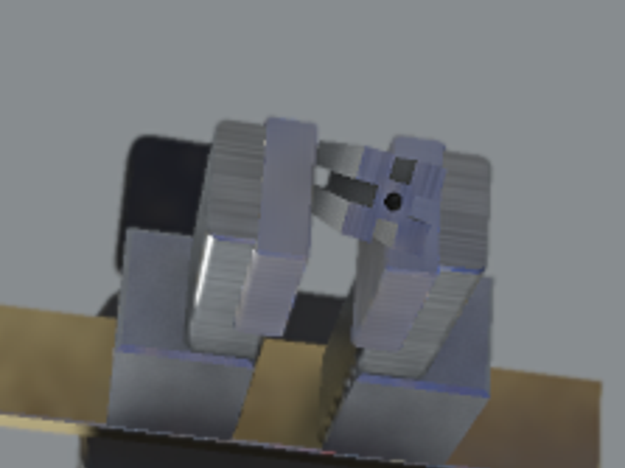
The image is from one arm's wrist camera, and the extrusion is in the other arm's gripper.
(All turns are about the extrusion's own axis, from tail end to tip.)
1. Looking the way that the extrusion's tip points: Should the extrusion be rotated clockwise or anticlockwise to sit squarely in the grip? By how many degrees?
7.3° clockwise

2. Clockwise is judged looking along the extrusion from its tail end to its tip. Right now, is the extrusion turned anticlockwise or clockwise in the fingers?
anticlockwise

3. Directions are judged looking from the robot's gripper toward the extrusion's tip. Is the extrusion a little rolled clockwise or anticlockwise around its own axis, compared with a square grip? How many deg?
7.3° anticlockwise
